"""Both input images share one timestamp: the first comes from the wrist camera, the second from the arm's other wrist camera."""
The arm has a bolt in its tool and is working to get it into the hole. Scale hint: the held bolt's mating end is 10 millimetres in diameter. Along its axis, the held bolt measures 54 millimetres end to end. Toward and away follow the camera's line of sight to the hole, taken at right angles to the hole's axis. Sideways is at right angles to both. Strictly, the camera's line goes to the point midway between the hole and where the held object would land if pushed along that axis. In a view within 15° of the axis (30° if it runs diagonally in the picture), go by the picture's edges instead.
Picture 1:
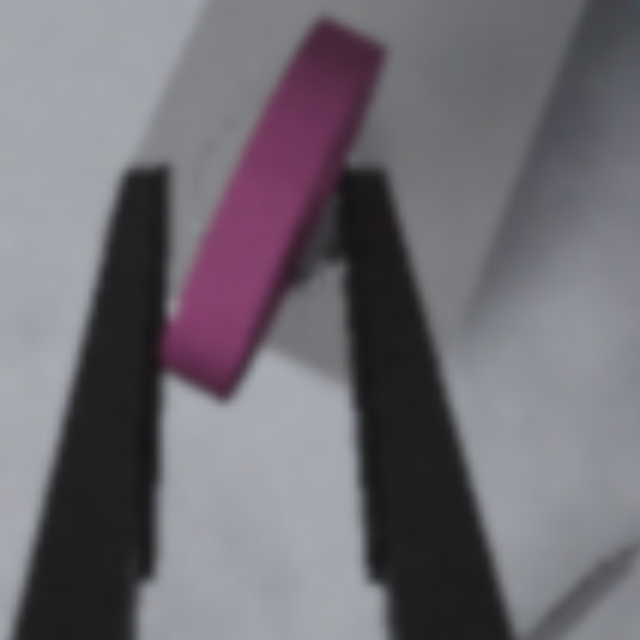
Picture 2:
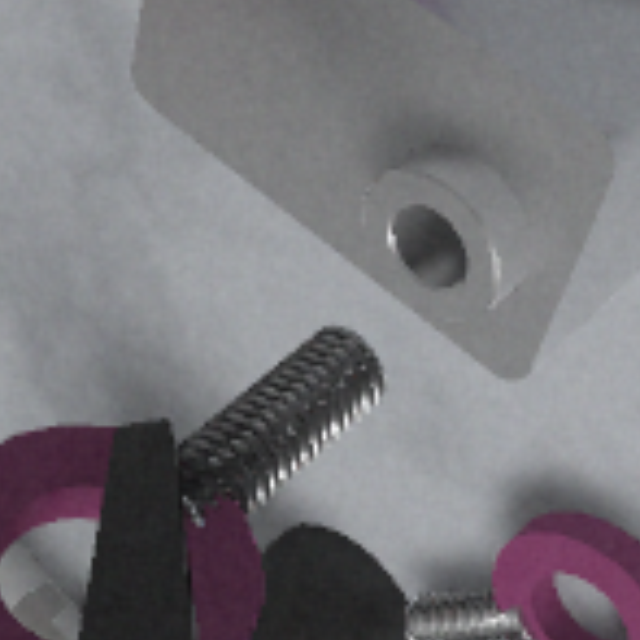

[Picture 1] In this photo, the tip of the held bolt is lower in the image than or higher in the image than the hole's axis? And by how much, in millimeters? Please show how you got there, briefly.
Tip at (289, 248), hole at (279, 197)
Gap along the axis ≈ 22.3 mm
Pushed straight in, it lands at (286, 268)
Its miss has a component of 70.5 px toward the bottom of the picture
Scale that way ≈ 9.24 px/mm
Offset = 70.5 / 9.24 = 7.6 mm
Answer: Lower, 7.6 mm
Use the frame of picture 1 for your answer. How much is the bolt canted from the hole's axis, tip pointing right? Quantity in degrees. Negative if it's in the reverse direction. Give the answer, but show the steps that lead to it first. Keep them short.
Tip at (289, 248)
50 mm back along its center line: (273, 189)
If it were straight, that would be at (299, 187)
The difference has a component of 26.0 px left
At about 12.94 px/mm, that's 26.0 / 12.94 = 2.0 mm
Its back end leans asin(2.0 / 50) = 2° that way, so its tip points right
Answer: 2
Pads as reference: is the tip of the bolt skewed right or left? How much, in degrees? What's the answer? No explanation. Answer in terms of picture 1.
Right, 2 degrees
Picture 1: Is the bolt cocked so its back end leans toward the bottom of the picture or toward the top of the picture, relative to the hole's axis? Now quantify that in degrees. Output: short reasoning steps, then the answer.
Tip at (289, 248)
50 mm back along its center line: (273, 189)
If it were straight, that would be at (299, 187)
The difference has a component of 1.7 px toward the bottom of the picture
At about 13.29 px/mm, that's 1.7 / 13.29 = 0.1 mm
Its back end leans asin(0.1 / 50) = 0° that way
Answer: 0 degrees
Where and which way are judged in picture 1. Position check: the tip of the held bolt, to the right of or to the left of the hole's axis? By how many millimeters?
Right, 0.6 mm
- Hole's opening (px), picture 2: (427, 248)
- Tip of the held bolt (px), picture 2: (352, 363)
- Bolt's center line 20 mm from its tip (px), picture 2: (221, 473)
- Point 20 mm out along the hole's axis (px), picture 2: (312, 336)
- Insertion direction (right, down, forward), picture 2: [0.73, -0.40, 0.56]
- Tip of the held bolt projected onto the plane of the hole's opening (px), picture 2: (480, 259)
